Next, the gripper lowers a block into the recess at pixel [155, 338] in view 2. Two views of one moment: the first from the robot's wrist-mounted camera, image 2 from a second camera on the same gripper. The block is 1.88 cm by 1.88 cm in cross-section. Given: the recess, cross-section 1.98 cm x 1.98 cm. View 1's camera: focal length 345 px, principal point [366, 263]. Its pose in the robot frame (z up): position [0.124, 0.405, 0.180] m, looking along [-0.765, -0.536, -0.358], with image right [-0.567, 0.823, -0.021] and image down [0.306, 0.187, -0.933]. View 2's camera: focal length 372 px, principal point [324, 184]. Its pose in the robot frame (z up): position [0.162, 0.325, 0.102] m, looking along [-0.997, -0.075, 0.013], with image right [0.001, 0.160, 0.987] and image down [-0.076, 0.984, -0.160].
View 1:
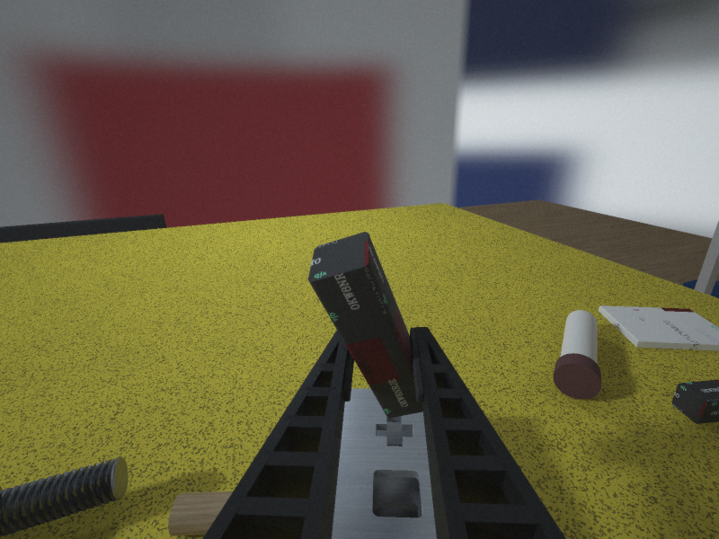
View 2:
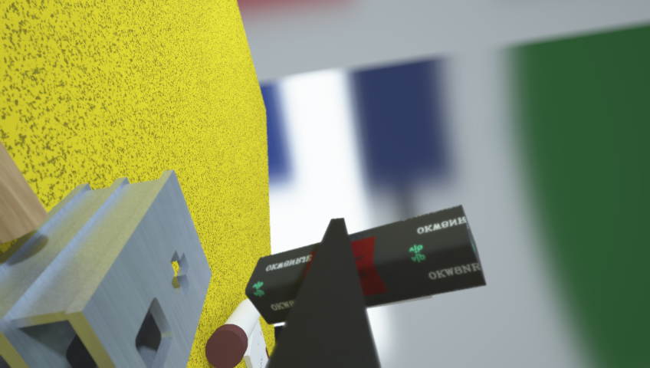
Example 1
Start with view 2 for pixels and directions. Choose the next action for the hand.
Tilt the block's tail end 23 deg away from the camera, pivoting on its tip. Shift the block 0.0100 m down in the image and 0.0166 m toward the camera. Then guide it straight in.
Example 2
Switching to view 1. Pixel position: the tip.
[406, 393]
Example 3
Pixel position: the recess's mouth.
[396, 492]
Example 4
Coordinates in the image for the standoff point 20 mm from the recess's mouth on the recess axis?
[397, 456]
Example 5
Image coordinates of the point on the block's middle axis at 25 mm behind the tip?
[389, 358]
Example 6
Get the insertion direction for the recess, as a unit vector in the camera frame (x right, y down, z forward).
[0.02, 0.93, 0.36]
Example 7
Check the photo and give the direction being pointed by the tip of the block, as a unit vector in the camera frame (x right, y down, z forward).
[0.33, 0.76, 0.56]
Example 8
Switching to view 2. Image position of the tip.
[264, 290]
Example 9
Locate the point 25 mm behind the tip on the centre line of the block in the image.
[323, 277]
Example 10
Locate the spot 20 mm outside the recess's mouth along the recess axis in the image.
[216, 328]
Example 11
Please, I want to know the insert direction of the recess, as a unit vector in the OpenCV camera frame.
[-0.99, 0.16, -0.01]
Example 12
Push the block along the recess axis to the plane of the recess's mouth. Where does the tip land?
[175, 304]
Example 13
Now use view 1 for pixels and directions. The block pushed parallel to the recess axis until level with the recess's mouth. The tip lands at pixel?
[404, 452]
